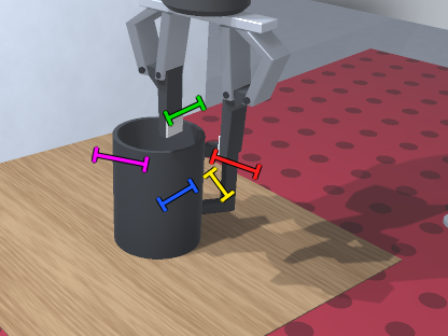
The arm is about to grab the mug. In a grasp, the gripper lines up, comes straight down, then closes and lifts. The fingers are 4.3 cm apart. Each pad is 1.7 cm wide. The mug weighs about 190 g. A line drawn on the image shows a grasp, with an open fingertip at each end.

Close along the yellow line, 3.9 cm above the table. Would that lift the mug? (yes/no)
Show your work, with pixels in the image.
Open fingertips: [210, 172] and [227, 196]
Way in: clear.
The fingers overlap it by 3.8 cm from their tips.
Width at the pads: 1.1 cm
Once gripped, the pads press on it head-on.
Weight: about 190 g
Center of mass: [166, 192], 4.7 cm horizontally from the middle of where it's gripped
The pads can hold that.
Answer: yes
